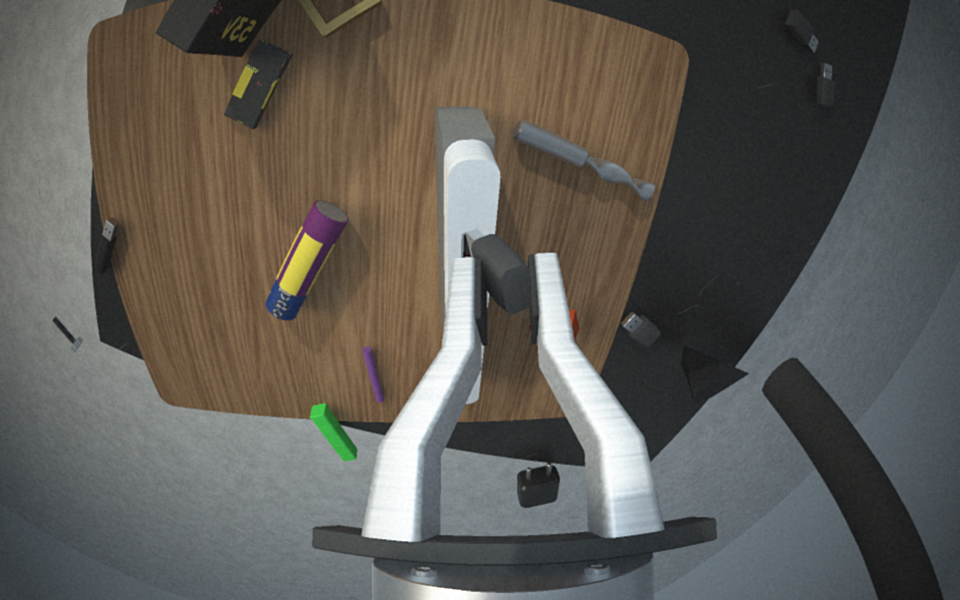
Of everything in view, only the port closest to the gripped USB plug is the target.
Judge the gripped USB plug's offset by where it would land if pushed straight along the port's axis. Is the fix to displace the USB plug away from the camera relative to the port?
Yes

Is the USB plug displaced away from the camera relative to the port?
No

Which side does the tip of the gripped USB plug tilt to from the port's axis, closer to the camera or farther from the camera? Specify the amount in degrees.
11 degrees farther

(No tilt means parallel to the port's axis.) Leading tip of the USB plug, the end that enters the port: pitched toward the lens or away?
Away

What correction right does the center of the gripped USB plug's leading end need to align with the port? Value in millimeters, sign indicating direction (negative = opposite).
-1.9

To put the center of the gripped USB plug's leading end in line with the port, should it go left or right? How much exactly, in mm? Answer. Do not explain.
1.9 mm left

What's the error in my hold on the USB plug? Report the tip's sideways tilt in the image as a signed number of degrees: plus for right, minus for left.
-16°

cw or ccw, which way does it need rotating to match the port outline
cw

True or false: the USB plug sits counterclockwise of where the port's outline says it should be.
True.
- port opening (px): (469, 246)
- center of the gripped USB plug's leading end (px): (474, 244)
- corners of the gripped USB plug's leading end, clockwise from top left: (465, 232), (477, 227), (483, 256), (472, 261)
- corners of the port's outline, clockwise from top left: (463, 234), (477, 233), (475, 258), (462, 259)
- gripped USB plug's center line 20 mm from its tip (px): (497, 269)
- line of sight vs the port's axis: 40 degrees
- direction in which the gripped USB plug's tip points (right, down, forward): [-0.38, -0.50, 0.78]
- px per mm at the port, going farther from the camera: 1.9
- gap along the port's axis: 11.9 mm
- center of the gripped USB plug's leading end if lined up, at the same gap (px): (474, 266)
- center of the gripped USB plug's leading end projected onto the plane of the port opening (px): (470, 225)
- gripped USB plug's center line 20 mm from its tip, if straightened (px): (483, 283)
